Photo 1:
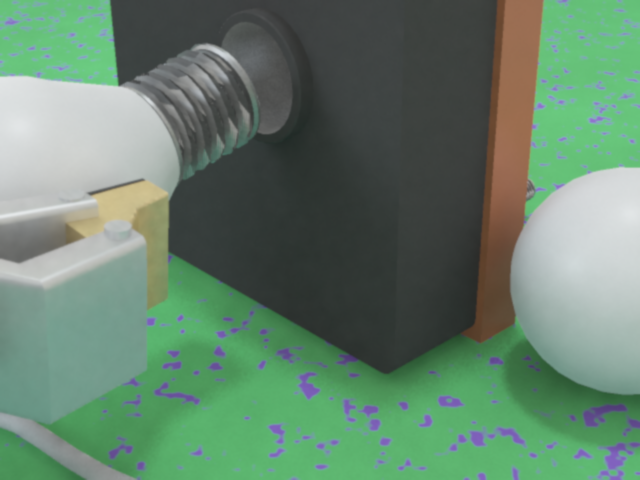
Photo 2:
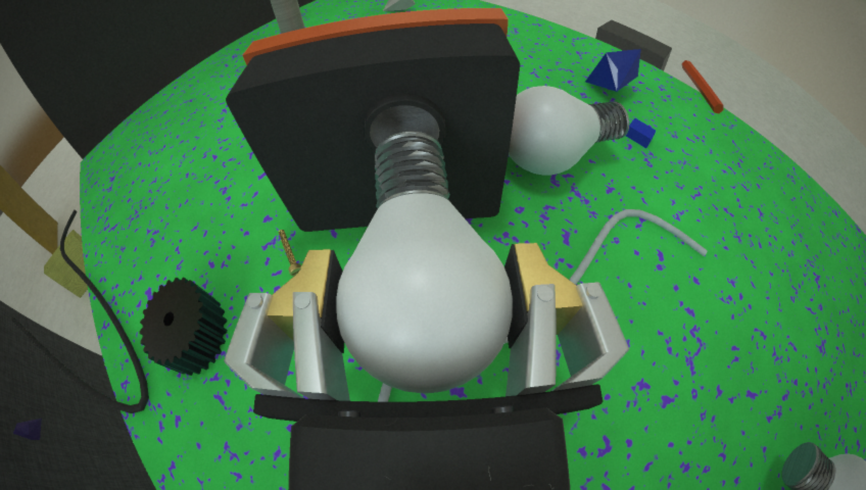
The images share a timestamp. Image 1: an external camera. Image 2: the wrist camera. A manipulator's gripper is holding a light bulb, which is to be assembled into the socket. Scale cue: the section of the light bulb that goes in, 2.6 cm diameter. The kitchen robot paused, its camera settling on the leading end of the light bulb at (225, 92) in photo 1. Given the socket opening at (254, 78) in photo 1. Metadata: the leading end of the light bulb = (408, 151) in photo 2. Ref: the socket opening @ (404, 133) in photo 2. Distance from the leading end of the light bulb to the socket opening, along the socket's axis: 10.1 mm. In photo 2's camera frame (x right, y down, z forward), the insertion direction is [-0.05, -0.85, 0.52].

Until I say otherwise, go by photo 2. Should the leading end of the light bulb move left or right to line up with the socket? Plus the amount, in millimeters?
left, 1 mm
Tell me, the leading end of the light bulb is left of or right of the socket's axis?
right
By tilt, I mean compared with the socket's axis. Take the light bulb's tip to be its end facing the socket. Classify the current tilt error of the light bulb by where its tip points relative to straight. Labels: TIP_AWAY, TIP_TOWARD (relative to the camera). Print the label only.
TIP_TOWARD
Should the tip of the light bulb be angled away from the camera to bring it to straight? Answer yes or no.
yes
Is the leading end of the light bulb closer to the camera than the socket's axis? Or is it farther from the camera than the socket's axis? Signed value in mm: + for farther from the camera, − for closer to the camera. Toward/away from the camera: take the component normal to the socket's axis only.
0
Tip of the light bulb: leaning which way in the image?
Left
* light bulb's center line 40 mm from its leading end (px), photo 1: (90, 169)
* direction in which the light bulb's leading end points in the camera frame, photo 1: [0.68, -0.49, 0.55]
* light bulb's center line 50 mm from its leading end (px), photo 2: (421, 280)
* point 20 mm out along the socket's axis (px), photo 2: (404, 169)
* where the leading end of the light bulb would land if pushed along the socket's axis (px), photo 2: (408, 134)
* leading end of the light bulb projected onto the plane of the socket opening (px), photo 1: (258, 82)
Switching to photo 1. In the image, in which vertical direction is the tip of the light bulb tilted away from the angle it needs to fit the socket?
Up
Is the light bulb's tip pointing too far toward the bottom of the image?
No
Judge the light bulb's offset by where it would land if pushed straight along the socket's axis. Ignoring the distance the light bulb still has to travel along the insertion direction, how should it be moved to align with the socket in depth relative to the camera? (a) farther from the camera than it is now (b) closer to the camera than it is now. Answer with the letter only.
a
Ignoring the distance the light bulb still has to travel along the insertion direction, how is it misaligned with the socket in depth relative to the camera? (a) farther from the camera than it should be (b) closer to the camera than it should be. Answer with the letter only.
b
